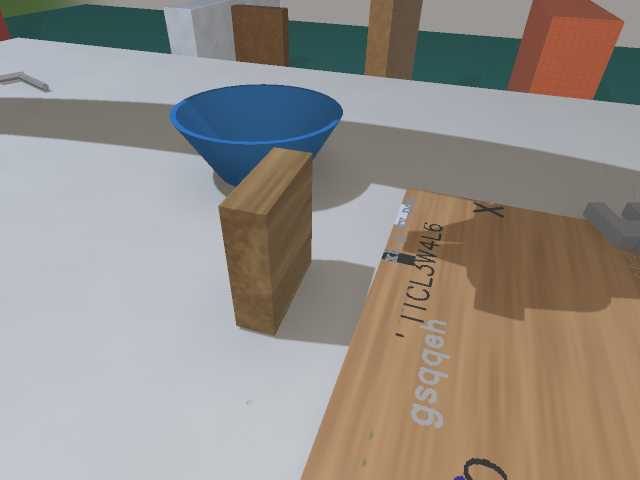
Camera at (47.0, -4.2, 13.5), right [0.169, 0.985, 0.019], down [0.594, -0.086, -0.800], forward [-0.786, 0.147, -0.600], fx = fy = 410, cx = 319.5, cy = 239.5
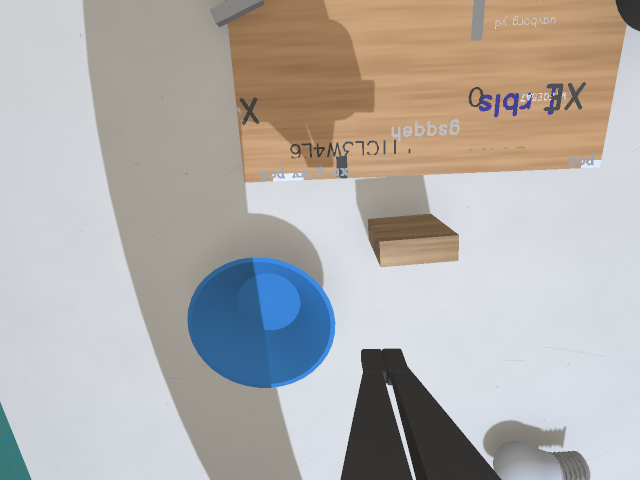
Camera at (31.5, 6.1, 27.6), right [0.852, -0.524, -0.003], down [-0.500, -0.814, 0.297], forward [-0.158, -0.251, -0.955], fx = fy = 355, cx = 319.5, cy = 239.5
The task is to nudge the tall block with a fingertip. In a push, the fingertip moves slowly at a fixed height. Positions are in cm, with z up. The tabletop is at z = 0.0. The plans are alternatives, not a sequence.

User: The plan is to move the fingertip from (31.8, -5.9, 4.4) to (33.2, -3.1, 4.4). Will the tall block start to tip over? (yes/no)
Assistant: yes

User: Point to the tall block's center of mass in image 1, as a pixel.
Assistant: (274, 239)

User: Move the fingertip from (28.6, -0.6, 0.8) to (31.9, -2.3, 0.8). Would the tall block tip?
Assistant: No.
